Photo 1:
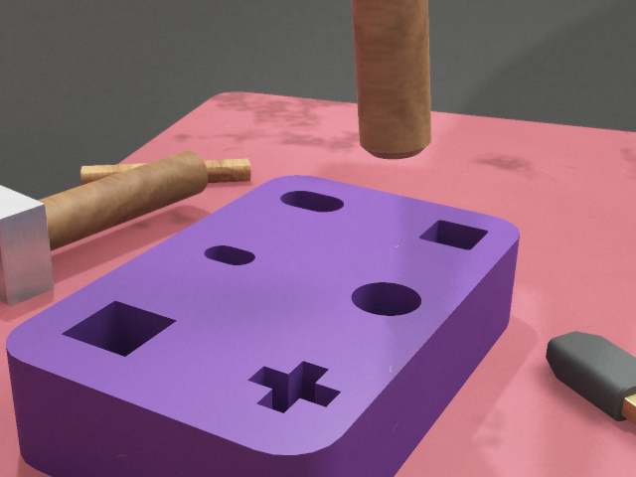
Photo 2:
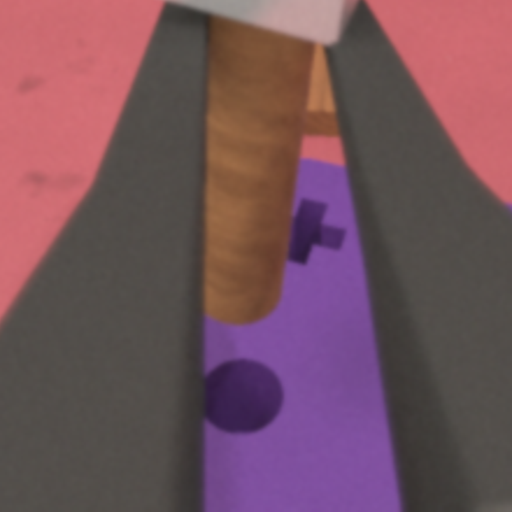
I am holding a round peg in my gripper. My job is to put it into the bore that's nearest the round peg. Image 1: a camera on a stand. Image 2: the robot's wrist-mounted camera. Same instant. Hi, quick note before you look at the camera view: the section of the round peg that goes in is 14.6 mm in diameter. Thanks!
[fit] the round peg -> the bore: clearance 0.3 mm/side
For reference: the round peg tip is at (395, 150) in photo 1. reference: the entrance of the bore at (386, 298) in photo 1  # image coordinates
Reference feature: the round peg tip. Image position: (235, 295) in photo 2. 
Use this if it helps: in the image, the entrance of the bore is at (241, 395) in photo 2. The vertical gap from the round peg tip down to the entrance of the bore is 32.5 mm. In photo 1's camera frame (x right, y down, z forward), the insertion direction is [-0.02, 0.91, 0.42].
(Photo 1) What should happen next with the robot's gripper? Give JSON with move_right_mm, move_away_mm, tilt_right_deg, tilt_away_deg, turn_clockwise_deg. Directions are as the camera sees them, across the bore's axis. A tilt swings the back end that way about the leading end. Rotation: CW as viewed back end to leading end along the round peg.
{"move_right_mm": -0.1, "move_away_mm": -3.2, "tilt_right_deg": 6, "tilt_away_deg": 0, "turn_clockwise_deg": 0}

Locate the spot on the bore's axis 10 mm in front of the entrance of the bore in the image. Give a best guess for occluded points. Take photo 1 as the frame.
(388, 256)

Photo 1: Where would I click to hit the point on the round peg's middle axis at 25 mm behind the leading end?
(390, 27)

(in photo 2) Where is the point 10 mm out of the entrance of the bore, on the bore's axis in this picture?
(239, 362)

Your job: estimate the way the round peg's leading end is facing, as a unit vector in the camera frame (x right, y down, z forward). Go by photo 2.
[-0.07, 0.80, 0.59]

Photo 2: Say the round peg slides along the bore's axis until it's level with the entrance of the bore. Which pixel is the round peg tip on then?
(241, 411)

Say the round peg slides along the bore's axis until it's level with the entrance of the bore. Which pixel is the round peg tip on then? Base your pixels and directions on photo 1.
(387, 291)

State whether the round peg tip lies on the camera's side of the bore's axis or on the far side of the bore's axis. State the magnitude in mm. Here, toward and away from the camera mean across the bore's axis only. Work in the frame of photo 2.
camera's side, 3.2 mm

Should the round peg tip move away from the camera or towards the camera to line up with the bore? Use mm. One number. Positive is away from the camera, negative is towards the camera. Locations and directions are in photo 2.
+3.2
